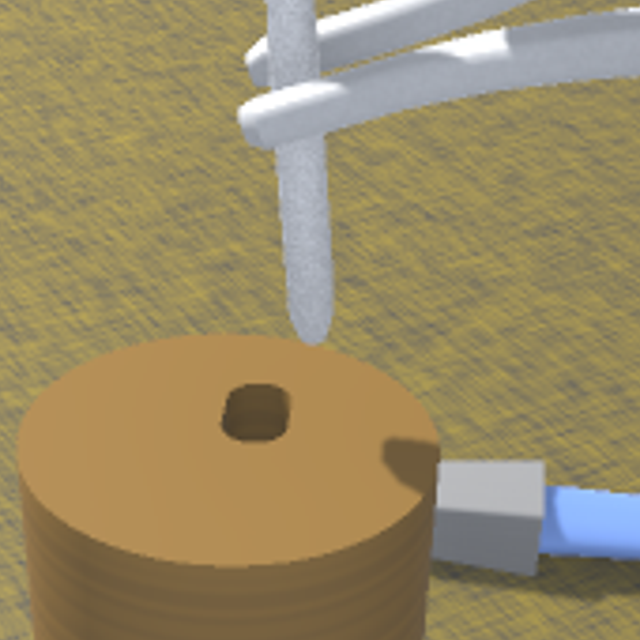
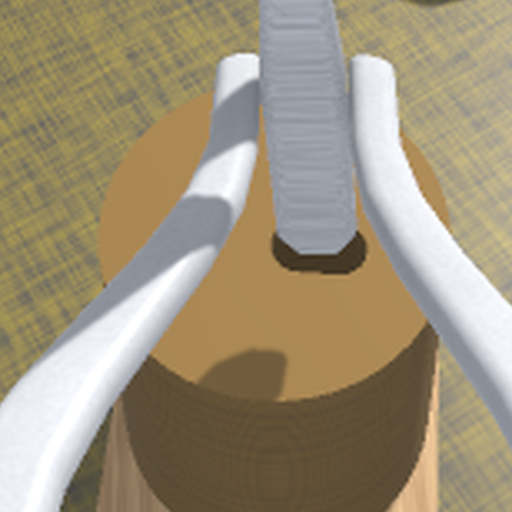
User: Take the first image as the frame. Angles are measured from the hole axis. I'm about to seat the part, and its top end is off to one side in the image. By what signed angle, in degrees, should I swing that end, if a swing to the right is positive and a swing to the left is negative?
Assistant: 5°
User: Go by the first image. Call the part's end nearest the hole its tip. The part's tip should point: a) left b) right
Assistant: a
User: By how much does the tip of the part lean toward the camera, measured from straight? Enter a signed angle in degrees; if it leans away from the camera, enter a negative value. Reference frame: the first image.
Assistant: -4°
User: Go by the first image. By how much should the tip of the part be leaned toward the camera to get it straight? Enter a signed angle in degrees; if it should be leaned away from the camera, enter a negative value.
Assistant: 4°
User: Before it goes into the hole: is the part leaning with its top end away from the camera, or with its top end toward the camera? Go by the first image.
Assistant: toward
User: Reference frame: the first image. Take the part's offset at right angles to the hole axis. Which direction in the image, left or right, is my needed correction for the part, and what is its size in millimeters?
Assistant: Left, 7 mm
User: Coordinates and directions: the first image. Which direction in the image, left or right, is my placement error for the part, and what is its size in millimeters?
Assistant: Right, 7 mm
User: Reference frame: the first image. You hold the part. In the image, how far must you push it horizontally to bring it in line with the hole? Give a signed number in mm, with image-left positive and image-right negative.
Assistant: +7 mm
